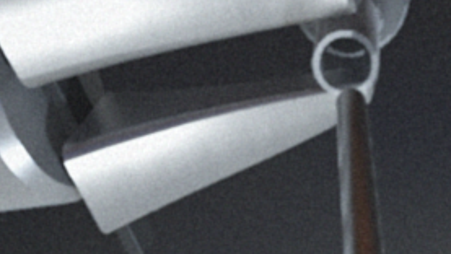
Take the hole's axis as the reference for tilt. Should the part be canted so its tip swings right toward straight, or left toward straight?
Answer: Right

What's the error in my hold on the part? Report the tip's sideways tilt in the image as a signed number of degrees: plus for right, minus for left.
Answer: -3°

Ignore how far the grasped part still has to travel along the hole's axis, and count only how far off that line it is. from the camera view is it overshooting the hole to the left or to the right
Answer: to the right

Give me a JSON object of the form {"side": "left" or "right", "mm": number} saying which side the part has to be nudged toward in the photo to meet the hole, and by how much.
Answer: {"side": "left", "mm": 2.0}

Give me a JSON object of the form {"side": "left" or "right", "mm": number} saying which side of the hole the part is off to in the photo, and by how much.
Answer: {"side": "right", "mm": 2.0}
